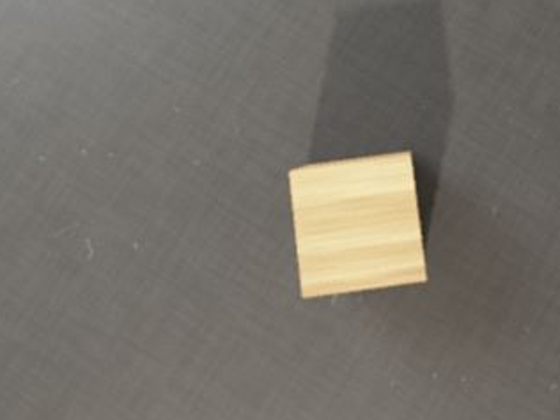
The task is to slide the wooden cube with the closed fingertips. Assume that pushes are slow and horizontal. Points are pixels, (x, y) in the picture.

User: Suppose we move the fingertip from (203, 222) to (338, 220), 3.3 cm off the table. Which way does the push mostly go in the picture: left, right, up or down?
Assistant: right

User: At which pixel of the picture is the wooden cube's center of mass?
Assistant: (361, 217)

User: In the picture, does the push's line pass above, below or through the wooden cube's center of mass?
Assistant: Through it

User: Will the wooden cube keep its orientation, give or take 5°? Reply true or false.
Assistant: true
